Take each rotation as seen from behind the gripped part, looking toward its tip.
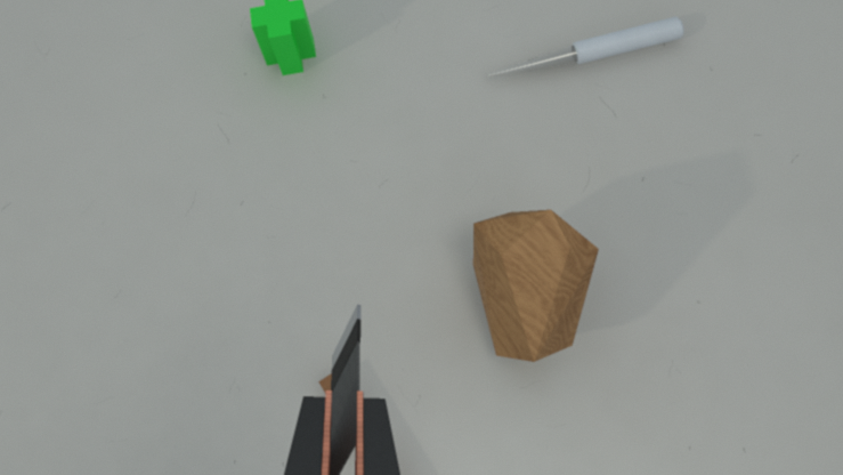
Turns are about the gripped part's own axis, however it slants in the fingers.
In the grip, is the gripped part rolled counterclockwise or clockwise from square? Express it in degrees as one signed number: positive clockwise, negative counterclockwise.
+19
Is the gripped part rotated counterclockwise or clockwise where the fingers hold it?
clockwise
